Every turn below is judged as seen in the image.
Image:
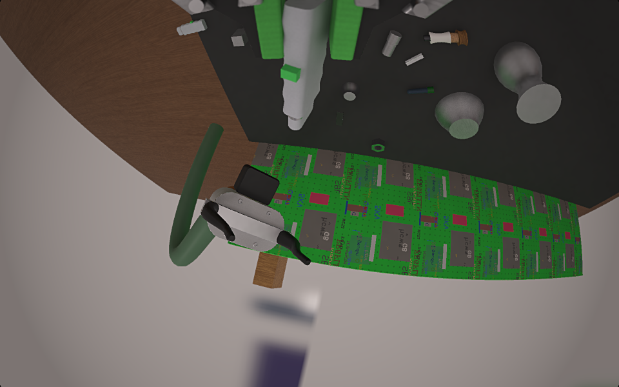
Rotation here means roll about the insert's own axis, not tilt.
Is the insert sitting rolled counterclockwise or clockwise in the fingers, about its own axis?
Clockwise
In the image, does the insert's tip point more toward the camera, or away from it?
Away
